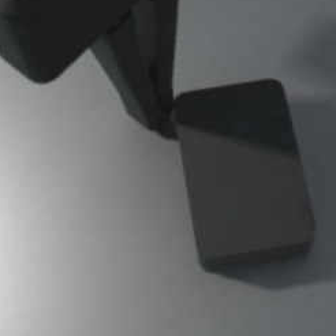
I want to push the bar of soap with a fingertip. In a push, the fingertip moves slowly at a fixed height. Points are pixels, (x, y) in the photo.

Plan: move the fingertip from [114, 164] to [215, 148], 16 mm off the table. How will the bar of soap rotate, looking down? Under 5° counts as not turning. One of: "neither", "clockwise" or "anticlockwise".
clockwise
